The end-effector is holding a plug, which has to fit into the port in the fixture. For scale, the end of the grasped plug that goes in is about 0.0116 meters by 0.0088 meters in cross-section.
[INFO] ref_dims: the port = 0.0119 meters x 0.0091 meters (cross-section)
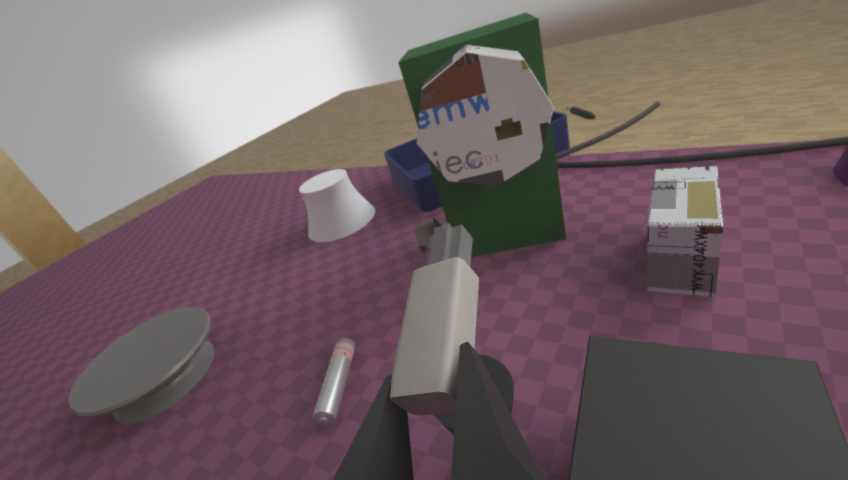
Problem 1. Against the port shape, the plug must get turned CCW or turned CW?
CW

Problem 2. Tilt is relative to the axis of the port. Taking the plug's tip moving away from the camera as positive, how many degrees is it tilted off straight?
-13.7°

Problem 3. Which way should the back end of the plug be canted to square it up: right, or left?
It should be canted right.

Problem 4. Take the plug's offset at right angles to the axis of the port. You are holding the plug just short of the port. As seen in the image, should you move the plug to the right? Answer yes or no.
Yes

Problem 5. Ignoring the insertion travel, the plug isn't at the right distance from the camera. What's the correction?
Bring it closer to the camera.
